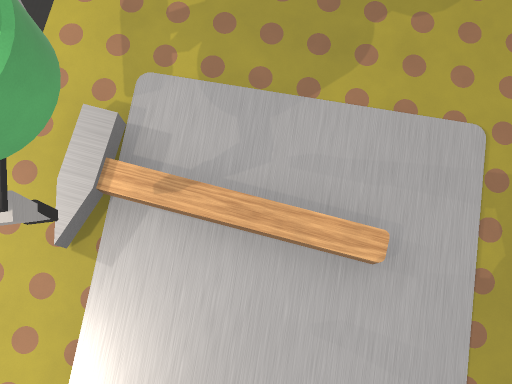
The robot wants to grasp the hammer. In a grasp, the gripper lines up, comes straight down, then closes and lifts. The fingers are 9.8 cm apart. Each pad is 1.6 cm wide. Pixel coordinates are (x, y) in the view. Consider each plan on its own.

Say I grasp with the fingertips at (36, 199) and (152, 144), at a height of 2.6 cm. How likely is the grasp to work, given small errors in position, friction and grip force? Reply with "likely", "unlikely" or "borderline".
borderline

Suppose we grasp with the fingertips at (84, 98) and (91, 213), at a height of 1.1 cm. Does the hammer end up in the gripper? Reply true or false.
false

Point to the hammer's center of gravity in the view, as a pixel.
(106, 171)
